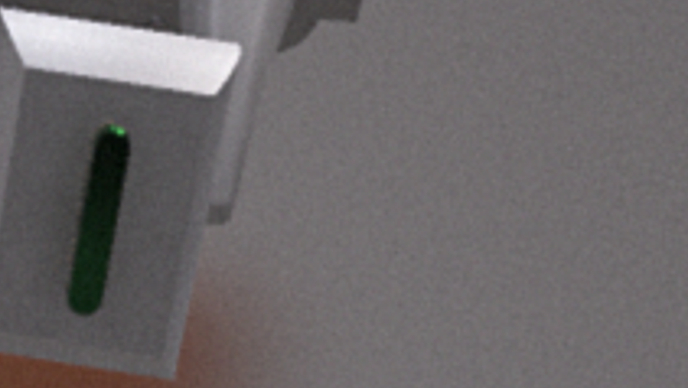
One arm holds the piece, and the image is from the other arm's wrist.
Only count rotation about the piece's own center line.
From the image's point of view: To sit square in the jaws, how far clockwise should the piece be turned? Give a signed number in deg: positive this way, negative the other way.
-4
